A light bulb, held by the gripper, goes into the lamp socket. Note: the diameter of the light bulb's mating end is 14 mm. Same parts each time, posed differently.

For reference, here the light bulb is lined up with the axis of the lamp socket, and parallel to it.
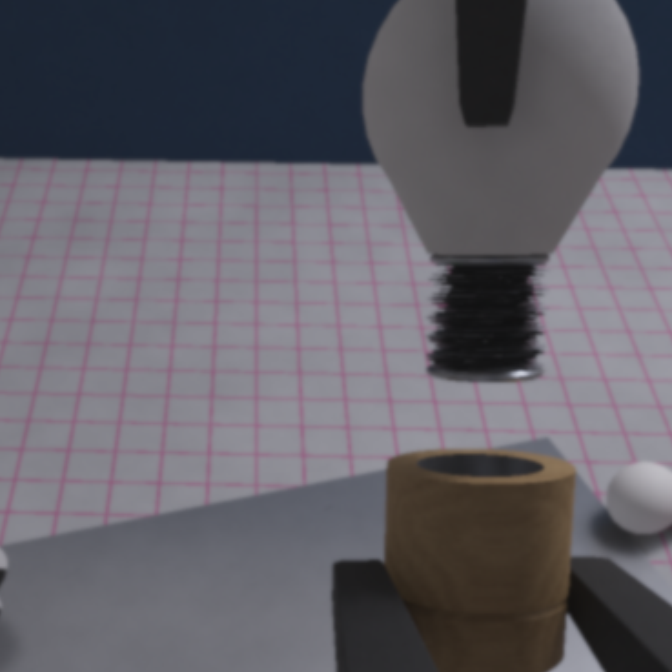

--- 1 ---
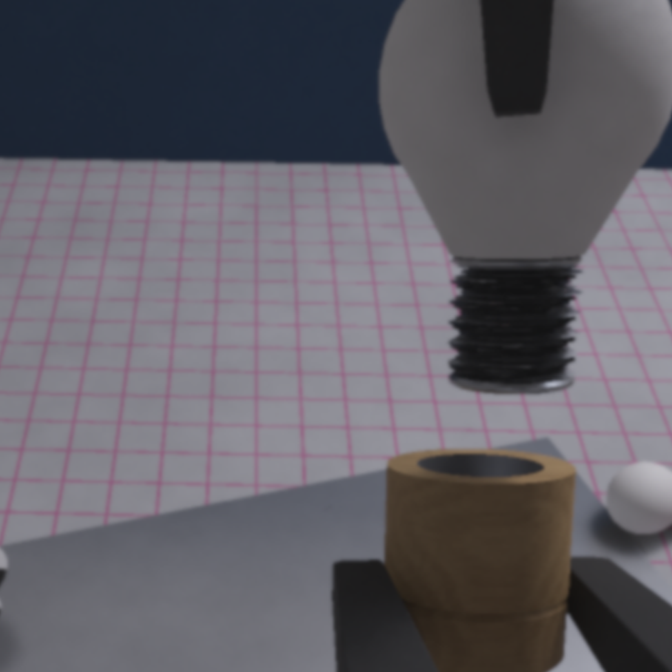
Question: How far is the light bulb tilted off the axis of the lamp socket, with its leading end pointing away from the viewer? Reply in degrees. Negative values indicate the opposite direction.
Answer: 3
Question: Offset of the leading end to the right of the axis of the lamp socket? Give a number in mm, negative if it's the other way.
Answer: 2.9
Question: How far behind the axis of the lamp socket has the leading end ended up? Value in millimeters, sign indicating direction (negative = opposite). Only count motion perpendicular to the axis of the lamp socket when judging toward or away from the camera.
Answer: -8.5
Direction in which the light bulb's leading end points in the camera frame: [0.02, 0.96, 0.28]

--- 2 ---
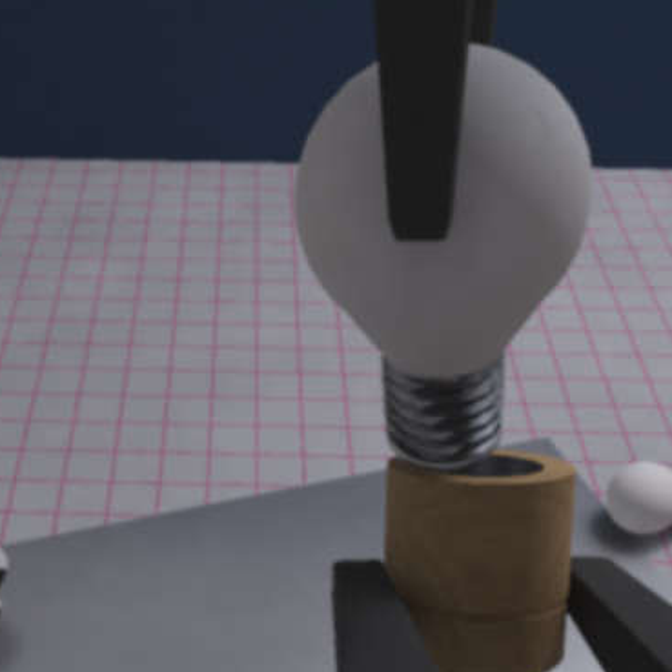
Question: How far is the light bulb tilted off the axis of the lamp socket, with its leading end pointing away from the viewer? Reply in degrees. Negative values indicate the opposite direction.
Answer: 31
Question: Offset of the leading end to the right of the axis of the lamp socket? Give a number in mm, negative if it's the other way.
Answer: -4.4
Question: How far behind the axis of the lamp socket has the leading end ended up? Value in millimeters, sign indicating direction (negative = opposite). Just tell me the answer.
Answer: 0.4
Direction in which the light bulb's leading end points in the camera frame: [0.15, 0.72, 0.68]

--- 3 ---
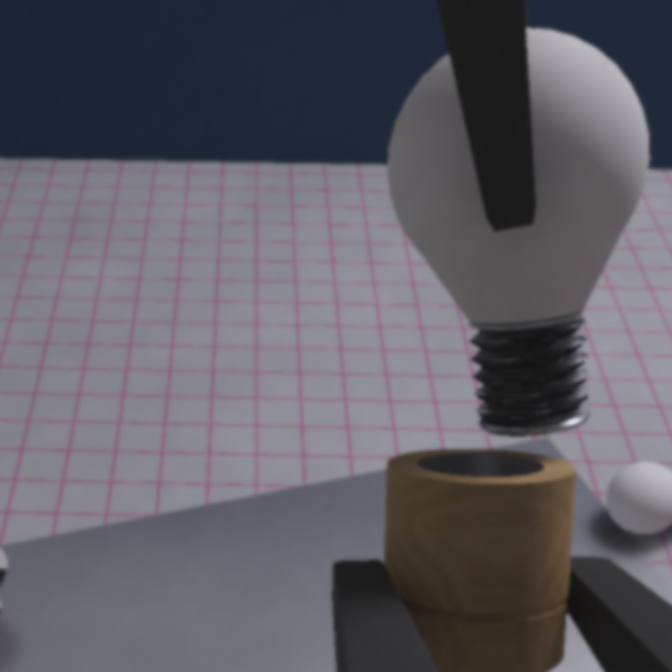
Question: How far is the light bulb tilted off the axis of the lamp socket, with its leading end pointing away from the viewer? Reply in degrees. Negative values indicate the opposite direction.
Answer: 6
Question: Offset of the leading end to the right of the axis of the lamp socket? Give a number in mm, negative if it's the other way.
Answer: 6.1
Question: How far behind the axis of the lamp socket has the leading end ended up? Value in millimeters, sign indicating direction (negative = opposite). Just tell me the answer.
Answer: 10.1
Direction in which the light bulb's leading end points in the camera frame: [0.15, 0.94, 0.29]
